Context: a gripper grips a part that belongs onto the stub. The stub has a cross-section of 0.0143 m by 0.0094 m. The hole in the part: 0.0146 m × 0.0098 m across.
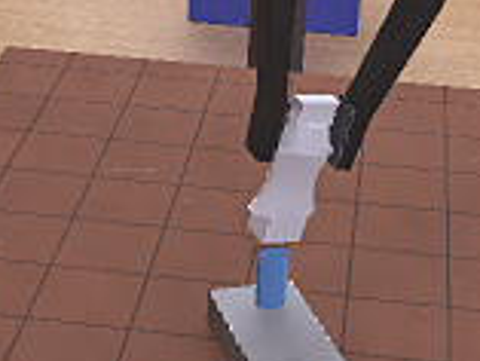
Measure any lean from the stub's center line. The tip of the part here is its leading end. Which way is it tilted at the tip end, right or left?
left
